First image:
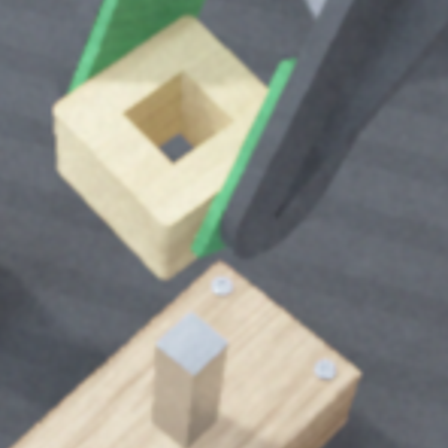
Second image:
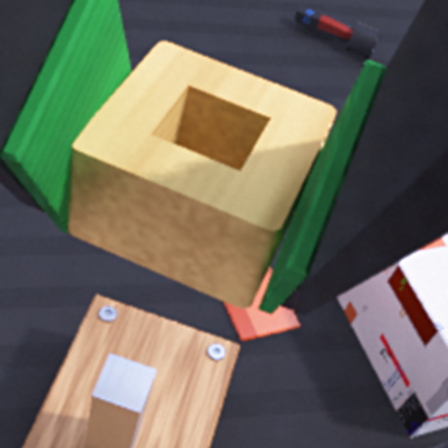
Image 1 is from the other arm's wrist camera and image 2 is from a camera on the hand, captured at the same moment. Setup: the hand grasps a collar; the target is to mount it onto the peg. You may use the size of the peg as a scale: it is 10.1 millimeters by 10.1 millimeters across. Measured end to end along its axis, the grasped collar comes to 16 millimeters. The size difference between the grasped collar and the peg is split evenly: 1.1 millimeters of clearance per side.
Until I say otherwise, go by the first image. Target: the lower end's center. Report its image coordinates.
(174, 177)
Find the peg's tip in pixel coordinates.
(192, 342)
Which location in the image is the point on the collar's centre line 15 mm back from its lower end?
(177, 120)
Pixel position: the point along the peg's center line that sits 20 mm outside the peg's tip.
(197, 285)
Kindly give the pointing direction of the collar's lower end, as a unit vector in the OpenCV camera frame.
[0.03, 0.35, 0.94]
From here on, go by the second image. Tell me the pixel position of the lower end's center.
(193, 209)
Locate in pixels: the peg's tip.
(124, 382)
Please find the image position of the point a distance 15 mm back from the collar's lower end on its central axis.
(211, 131)
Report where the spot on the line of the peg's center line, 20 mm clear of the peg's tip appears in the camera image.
(136, 330)
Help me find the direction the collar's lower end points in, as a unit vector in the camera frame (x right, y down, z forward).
[-0.16, 0.64, 0.75]
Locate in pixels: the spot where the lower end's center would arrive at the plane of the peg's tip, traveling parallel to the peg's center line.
(149, 373)
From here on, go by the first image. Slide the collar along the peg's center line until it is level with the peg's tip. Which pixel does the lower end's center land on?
(164, 342)
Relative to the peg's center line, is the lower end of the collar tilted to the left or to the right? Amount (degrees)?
right, 0.5°
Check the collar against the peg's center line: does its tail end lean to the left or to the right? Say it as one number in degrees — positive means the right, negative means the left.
-0.5
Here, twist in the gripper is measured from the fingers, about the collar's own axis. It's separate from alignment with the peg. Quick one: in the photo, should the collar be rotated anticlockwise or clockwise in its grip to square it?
It should be rotated anticlockwise in its grip.
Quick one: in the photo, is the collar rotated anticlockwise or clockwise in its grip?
It's rotated clockwise in its grip.
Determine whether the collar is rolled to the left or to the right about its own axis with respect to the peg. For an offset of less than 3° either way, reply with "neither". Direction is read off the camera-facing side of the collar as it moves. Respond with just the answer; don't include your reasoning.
left
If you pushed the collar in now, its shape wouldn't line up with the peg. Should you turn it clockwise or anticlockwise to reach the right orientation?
Turn it anticlockwise.
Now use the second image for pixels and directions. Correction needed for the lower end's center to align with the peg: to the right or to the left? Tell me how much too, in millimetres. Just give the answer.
left, 4.4 mm
